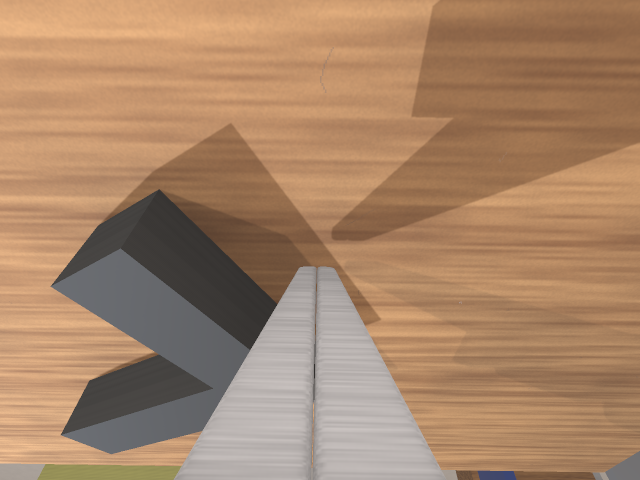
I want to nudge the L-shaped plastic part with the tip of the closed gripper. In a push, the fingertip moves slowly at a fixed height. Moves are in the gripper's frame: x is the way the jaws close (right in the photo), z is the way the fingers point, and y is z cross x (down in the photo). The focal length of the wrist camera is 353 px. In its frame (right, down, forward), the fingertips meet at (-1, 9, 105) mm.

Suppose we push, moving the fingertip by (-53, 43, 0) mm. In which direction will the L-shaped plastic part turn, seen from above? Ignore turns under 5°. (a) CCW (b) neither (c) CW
a
